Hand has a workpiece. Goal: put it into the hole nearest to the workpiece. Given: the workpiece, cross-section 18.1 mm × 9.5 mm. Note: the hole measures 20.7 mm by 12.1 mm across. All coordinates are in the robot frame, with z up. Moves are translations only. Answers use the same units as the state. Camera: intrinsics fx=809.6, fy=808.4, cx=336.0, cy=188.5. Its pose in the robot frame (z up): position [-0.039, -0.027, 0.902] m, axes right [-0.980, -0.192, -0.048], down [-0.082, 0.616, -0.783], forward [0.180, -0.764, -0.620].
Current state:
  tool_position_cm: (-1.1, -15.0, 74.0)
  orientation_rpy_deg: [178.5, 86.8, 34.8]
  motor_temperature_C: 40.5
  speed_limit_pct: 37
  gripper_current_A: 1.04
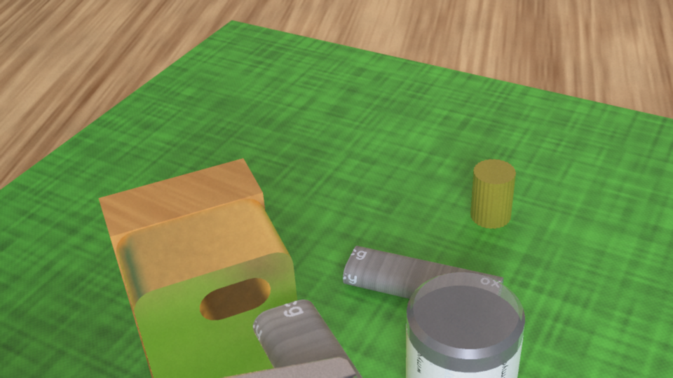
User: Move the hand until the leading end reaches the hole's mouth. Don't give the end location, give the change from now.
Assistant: (1.5, -0.4, 0.2)
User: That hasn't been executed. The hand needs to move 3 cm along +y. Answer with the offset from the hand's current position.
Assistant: (0.0, 3.0, 0.0)
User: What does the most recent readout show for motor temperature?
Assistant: 40.5 C
